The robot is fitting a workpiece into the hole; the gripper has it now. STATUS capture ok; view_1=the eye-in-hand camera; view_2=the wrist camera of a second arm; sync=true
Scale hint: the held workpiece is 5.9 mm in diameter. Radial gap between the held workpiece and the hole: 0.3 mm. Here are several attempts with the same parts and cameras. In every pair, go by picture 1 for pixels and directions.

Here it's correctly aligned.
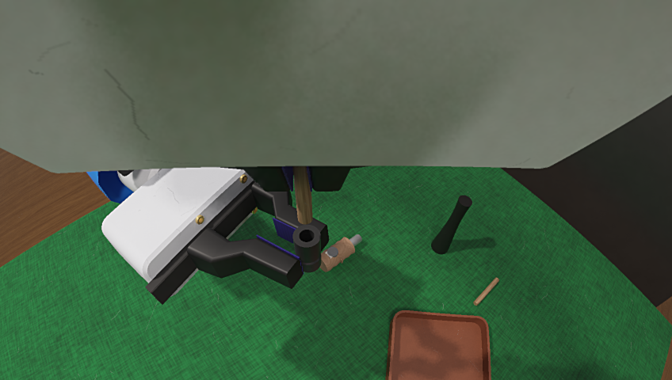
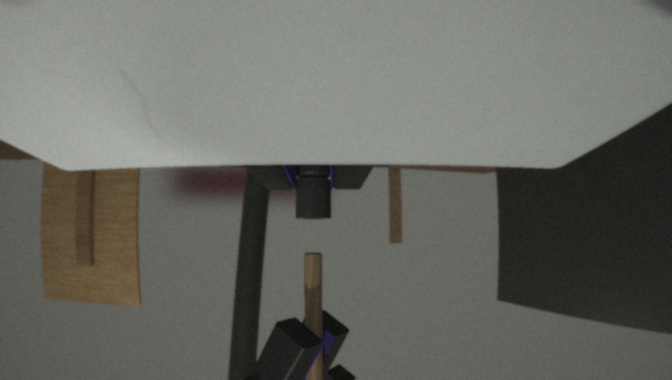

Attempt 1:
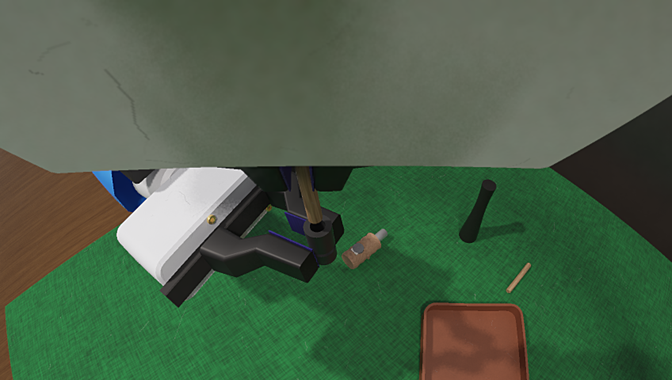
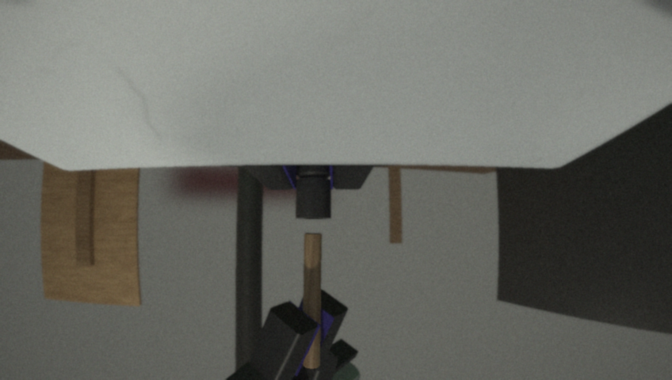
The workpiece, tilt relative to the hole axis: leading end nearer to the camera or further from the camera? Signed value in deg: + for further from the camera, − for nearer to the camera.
1

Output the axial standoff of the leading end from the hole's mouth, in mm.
4.9

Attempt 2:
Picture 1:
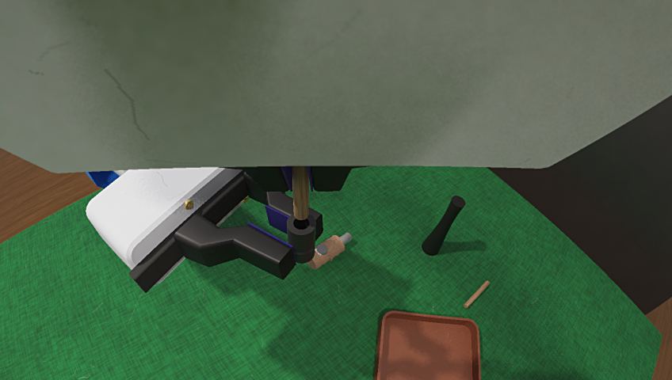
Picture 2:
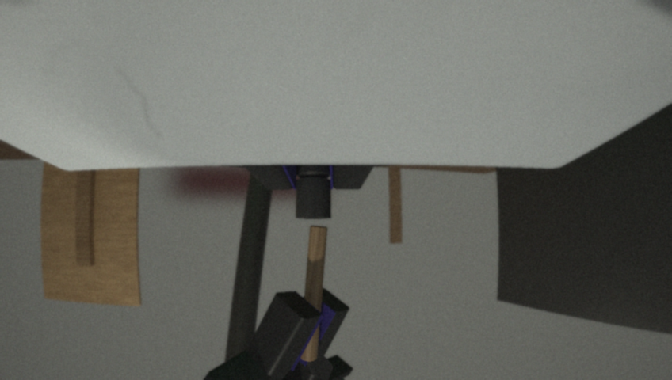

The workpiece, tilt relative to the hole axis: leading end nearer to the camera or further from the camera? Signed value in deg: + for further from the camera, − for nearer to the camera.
6

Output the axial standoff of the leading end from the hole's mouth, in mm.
2.6
